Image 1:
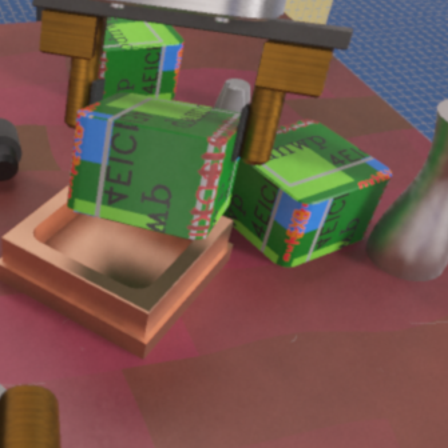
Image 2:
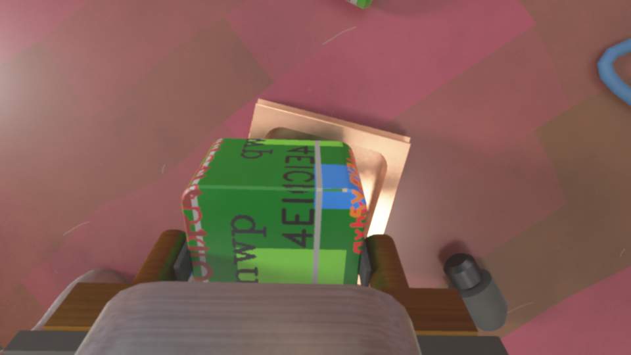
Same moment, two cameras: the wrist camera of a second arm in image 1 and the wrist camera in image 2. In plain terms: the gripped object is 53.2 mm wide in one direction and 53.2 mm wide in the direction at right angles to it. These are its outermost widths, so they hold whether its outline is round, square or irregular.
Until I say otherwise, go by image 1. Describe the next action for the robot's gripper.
Swing the gripped object's tail end 18° nearer to the camera, pivoting on its leading end. Turn it 12° clockwise, as seen from its tail end. Move the gripped object 10.7 mm to the left and 6.2 mm further from the camera. Then push it straight in.
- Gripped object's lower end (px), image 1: (150, 205)
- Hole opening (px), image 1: (119, 228)
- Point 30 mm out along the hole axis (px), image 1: (127, 167)
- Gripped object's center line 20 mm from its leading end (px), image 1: (159, 155)
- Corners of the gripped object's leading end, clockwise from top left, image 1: (63, 209), (109, 175), (229, 202), (201, 242)
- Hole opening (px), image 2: (314, 199)
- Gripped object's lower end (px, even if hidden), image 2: (282, 201)
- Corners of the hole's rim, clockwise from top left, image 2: (267, 123), (391, 155), (357, 270), (241, 240)
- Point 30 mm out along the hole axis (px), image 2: (311, 219)
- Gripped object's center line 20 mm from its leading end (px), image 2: (279, 231)
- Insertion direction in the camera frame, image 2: [0.03, -0.18, 0.98]
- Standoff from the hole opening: 18.2 mm
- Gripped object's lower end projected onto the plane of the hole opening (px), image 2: (287, 190)
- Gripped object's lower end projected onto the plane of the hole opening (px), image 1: (144, 241)
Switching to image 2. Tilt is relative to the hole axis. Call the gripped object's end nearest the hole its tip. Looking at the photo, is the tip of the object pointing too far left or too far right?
It's pointing too far left.
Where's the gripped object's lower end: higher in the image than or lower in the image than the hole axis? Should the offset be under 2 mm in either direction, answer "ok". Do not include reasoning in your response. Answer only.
Higher
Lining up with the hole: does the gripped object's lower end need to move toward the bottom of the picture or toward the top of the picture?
Down
